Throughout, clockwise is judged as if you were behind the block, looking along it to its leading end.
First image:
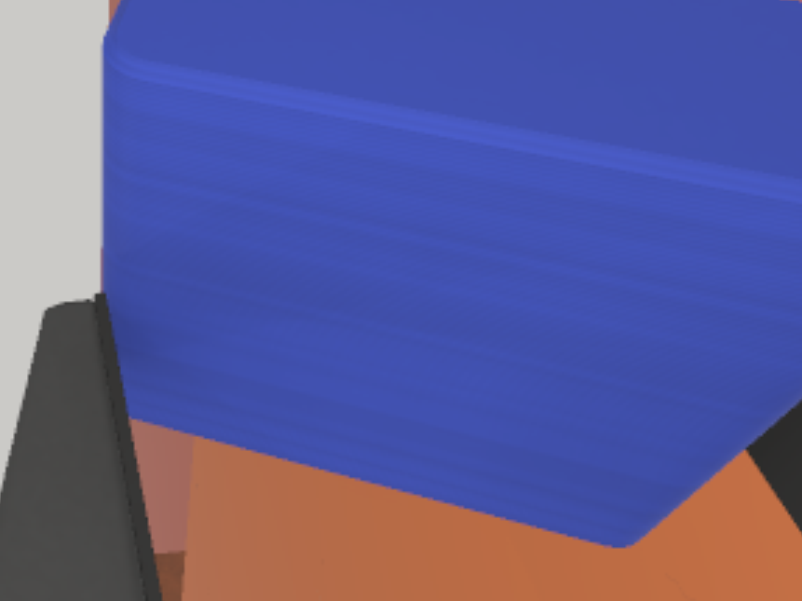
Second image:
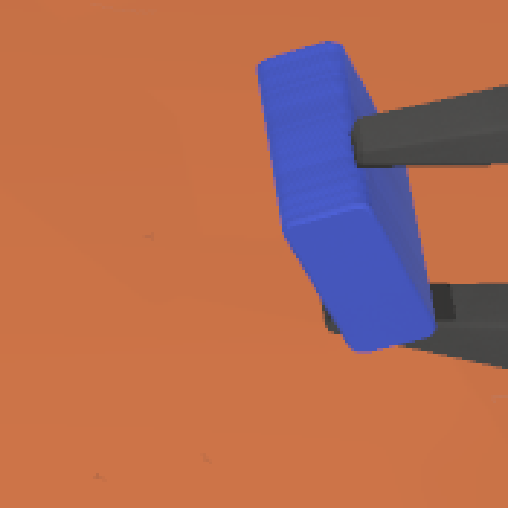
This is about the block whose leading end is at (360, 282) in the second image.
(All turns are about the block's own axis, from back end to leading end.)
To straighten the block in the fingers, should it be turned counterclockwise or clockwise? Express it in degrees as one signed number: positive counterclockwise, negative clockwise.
25

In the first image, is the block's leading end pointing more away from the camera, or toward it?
Away
